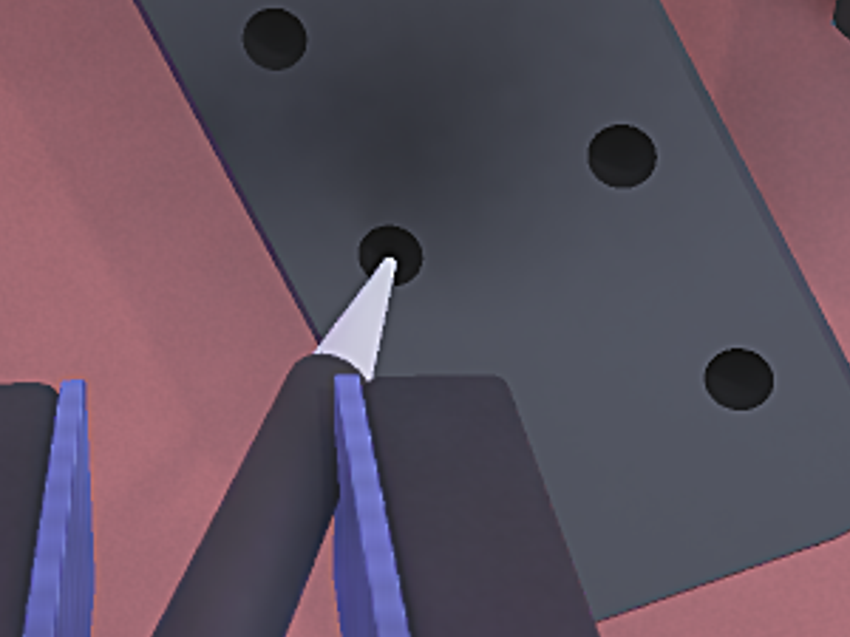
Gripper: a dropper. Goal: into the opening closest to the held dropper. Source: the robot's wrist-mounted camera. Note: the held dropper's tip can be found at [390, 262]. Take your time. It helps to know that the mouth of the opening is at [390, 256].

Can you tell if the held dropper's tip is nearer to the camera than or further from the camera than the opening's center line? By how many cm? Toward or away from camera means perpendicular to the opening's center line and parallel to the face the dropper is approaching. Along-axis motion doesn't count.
Further, 0.1 cm
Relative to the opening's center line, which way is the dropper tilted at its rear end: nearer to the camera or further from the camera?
Further
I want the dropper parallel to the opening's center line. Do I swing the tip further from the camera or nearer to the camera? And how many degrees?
Further, 3°
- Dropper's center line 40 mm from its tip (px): [253, 562]
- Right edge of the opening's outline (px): [422, 259]
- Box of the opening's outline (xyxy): [358, 225, 422, 286]
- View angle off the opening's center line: 25°
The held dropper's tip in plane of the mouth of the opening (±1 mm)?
Yes
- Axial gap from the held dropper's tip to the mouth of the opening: 0.0 cm
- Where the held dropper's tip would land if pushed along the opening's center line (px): [390, 261]
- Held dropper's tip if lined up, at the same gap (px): [390, 257]
